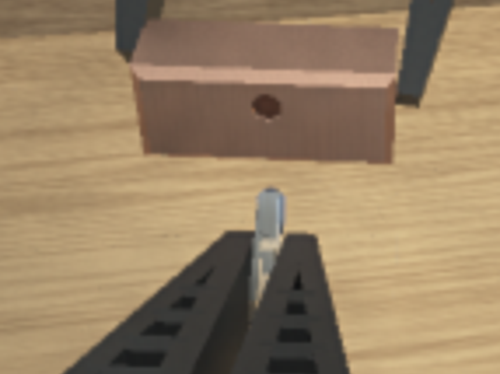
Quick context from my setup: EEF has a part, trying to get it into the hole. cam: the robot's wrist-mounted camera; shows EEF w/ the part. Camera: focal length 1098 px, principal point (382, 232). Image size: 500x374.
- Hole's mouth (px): (266, 107)
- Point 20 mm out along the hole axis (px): (252, 183)
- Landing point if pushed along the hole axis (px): (286, 98)
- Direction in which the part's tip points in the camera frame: [-0.03, -0.67, 0.74]
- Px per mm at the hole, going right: 6.0
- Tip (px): (271, 194)
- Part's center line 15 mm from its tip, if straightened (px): (260, 264)

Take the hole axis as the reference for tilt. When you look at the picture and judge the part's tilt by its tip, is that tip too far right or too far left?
The tip is too far left.

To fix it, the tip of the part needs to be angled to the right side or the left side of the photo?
It needs to be angled to the right side.
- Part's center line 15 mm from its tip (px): (266, 264)

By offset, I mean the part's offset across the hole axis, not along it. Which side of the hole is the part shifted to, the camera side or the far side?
The camera side, 2.5 mm.

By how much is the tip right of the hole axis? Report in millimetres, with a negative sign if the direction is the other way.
3.1
